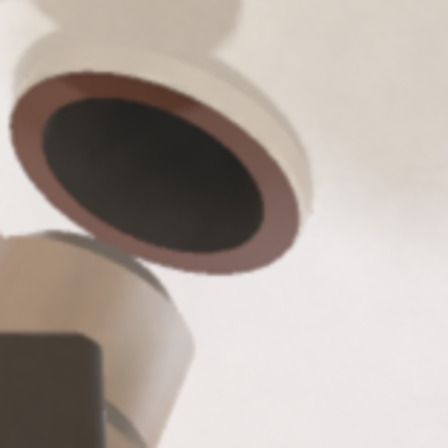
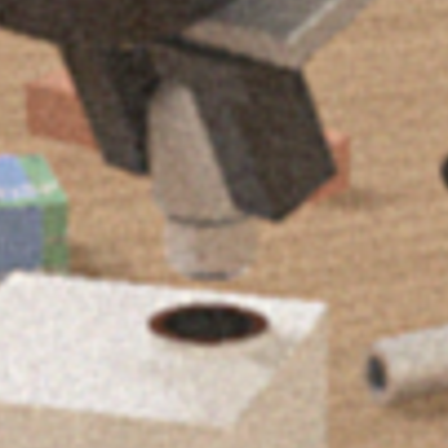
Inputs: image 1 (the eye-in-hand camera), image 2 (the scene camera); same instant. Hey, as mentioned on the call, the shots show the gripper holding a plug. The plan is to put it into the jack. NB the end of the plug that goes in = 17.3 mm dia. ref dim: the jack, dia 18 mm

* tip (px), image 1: (93, 282)
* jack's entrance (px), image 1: (150, 177)
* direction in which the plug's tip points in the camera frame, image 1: [0.41, -0.74, 0.54]
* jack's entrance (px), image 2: (207, 323)
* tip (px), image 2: (212, 270)
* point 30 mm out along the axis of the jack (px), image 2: (208, 171)
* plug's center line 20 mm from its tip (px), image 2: (211, 167)
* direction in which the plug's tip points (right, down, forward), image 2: [0.05, 0.89, 0.45]
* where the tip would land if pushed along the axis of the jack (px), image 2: (212, 324)
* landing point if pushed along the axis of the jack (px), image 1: (148, 169)
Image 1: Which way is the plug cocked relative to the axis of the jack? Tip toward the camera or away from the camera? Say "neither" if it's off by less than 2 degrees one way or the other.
neither
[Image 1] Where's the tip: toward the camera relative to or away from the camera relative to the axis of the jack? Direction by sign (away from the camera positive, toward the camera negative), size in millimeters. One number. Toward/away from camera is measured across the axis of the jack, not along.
-0.9
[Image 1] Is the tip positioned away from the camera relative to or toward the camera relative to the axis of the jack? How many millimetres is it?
toward, 0.9 mm
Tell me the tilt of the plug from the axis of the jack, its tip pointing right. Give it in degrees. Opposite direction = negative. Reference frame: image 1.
-1
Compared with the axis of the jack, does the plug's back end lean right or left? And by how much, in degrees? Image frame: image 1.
right, 1 degree
